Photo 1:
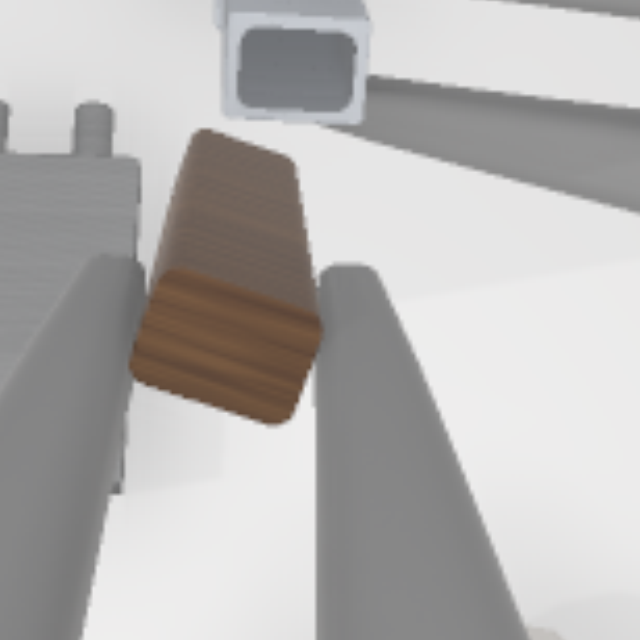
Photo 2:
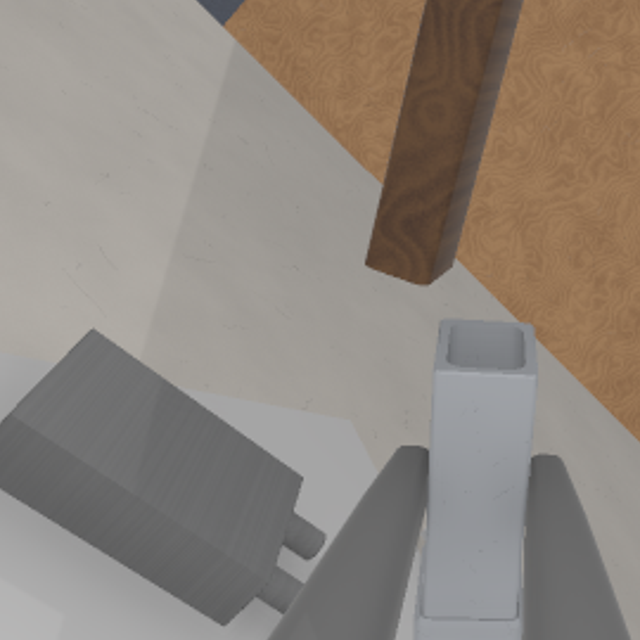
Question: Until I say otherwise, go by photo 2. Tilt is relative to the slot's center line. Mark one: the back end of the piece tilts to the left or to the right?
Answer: right
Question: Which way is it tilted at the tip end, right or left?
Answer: left
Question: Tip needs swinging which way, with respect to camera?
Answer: Away from the camera.
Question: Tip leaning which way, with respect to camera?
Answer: Toward the camera.
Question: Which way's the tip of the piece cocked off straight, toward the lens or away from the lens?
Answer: Toward
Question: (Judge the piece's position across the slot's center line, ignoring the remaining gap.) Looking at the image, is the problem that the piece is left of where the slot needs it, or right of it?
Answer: It's left of it.
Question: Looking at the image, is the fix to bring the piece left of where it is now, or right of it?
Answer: The fix is to bring it right.
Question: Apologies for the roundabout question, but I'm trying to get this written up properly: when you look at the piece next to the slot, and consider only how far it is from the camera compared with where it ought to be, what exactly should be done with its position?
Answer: Move it closer to the camera
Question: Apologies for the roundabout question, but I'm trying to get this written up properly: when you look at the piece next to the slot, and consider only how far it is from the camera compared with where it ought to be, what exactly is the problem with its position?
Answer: It's too far from the camera
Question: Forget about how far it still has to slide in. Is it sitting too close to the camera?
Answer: No
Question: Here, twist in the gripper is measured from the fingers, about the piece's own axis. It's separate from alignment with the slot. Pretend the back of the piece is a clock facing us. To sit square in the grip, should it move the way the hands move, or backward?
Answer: It should move backward, 17.1°.
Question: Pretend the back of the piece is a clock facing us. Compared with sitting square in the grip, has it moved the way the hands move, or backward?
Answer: It has moved the way the hands move, 17.1°.
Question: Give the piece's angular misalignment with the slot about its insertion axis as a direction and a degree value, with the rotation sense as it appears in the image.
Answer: clockwise 15.7 deg
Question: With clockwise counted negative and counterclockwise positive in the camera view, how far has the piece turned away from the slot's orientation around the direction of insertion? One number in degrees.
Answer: -15.7°
